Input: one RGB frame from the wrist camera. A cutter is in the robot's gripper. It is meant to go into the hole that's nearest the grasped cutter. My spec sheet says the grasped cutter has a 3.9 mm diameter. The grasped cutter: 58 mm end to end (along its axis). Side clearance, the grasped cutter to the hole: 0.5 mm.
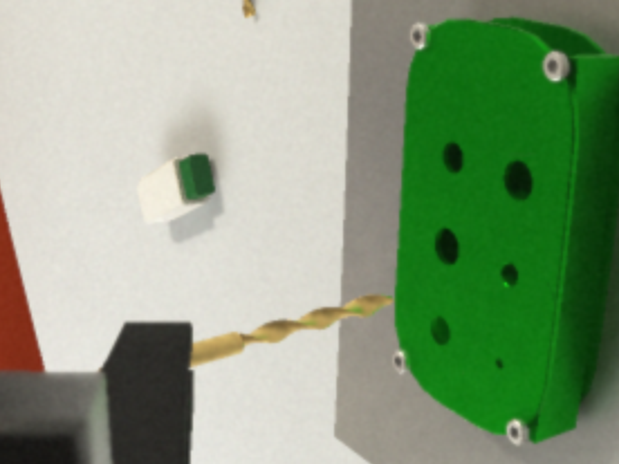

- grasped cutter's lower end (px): [387, 300]
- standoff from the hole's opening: 34.8 mm
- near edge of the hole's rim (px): [517, 273]
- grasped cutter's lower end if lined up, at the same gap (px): [375, 306]
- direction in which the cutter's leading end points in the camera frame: [0.85, -0.22, 0.48]
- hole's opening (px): [509, 274]
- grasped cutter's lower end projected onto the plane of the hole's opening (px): [521, 269]
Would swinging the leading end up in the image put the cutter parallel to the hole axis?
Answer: no
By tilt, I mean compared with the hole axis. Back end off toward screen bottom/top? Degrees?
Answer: Toward screen bottom, 2°
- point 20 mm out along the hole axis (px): [435, 292]
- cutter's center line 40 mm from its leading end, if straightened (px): [195, 343]
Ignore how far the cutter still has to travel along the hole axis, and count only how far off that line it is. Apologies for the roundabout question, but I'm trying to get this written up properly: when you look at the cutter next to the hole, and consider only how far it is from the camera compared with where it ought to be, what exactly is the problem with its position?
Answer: It's too close to the camera
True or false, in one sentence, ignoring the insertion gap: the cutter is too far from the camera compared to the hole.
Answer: False, it is not too far from the camera.
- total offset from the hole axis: 4.2 mm
